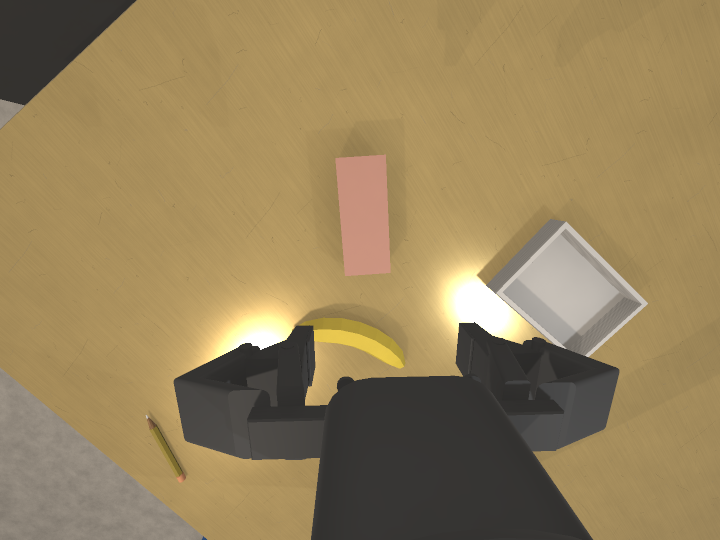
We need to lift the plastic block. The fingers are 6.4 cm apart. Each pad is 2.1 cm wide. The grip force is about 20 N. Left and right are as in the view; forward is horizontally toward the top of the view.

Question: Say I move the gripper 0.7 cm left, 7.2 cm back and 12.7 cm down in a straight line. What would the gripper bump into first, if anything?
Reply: Nothing
